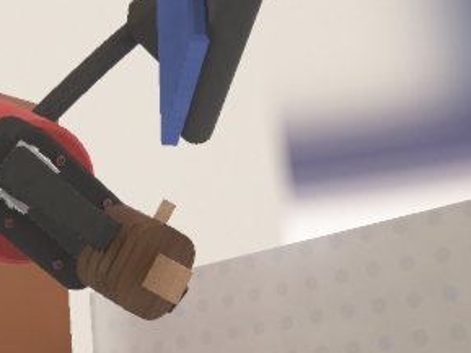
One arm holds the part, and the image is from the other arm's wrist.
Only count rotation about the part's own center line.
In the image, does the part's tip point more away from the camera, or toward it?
toward

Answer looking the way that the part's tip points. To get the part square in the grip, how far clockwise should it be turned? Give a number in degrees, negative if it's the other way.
-11.3
